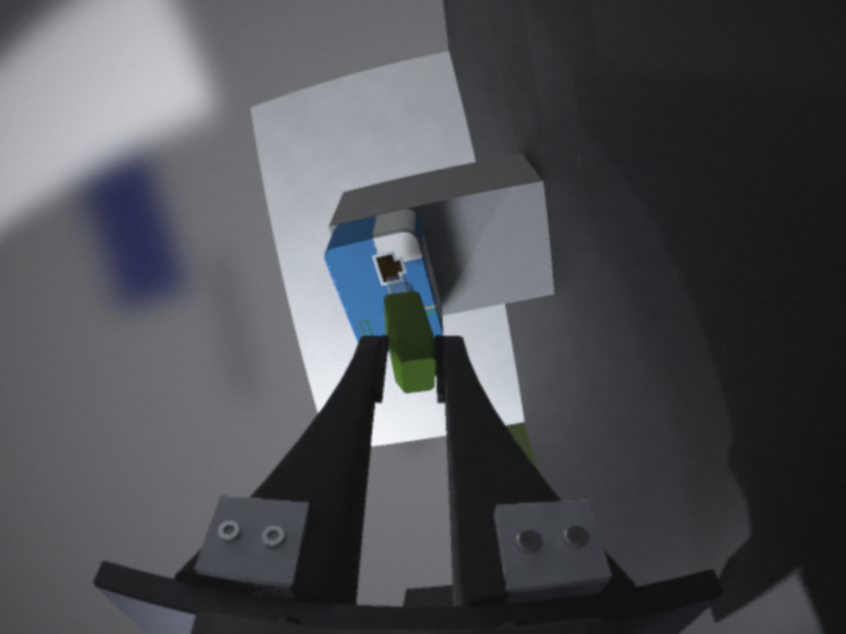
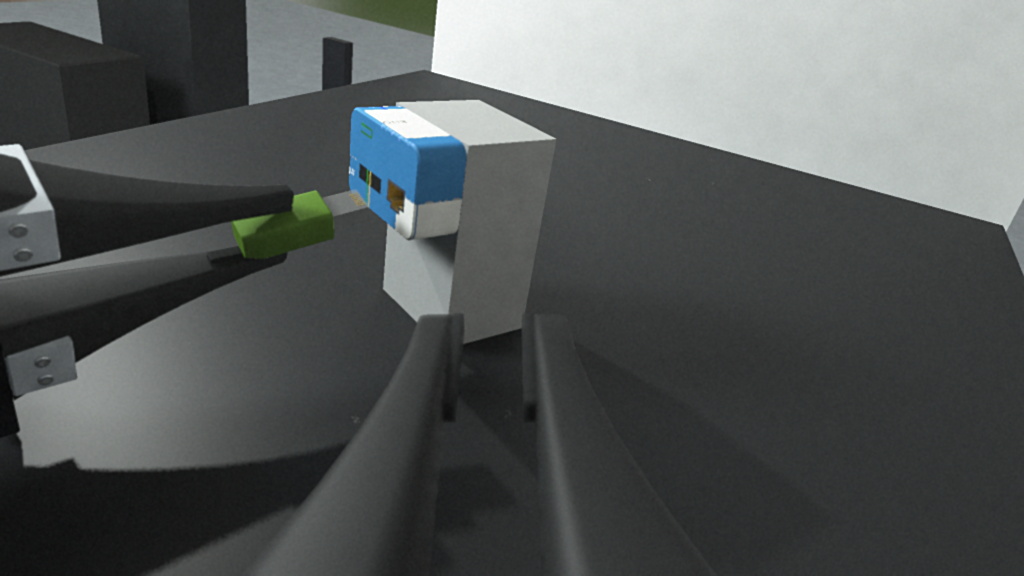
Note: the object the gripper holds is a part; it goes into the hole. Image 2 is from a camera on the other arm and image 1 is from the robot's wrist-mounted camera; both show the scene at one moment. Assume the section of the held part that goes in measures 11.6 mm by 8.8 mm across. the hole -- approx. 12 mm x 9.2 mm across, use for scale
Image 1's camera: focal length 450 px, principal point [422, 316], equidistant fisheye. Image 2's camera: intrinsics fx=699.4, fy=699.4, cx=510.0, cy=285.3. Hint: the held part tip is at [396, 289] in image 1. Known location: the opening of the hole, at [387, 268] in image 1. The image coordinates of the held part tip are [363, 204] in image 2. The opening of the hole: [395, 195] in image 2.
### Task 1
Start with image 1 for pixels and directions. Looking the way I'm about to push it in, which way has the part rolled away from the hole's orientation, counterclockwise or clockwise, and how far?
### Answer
Clockwise, 14°.
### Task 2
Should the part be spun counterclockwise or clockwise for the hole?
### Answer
Counterclockwise
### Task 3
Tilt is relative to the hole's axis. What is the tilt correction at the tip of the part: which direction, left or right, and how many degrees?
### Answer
Right, 10°
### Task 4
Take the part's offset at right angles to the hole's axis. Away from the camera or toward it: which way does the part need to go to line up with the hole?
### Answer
toward
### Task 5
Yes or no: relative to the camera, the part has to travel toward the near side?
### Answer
Yes
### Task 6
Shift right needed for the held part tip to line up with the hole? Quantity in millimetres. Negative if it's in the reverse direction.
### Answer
-4
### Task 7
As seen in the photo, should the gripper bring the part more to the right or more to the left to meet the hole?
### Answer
It should bring it more to the left.
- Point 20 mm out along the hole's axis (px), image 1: [384, 296]
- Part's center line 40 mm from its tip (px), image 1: [414, 359]
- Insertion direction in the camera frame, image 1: [-0.01, -0.59, 0.81]
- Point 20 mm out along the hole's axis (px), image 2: [348, 201]
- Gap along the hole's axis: 13 mm
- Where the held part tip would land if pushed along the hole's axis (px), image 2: [392, 200]
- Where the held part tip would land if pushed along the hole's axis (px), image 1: [397, 272]
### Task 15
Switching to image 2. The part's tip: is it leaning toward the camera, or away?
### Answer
toward
